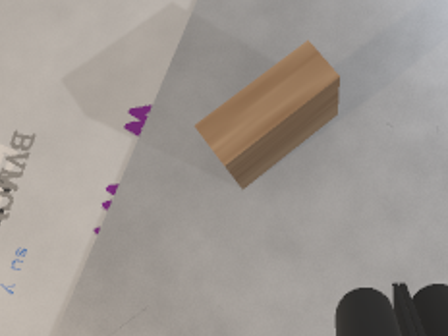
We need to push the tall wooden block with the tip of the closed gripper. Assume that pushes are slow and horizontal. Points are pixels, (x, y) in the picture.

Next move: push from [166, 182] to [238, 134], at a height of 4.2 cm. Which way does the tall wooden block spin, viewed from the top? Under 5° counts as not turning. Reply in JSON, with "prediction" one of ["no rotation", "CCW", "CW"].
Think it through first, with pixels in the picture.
In the picture, it goes mostly right.
The center of mass is at [273, 119]. Projected to the push's height, it's at [271, 113].
The push's line passes through the center of mass.
Pushing right, through the center of mass, slides it with almost no turn.
Answer: {"prediction": "no rotation"}
